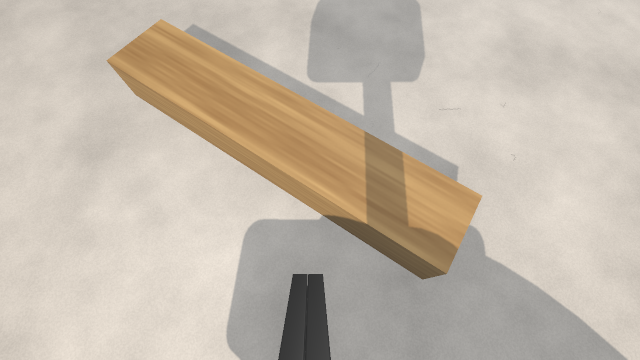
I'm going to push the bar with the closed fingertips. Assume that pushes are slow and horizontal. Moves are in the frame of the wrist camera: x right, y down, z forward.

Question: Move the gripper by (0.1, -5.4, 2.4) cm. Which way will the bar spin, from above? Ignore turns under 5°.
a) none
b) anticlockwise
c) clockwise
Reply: b

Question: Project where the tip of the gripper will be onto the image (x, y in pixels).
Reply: (311, 161)

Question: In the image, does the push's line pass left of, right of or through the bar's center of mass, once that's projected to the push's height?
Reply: Right of it

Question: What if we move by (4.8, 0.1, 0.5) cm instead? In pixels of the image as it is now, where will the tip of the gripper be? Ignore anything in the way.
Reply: (413, 281)

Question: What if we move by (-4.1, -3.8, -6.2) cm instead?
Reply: (110, 209)
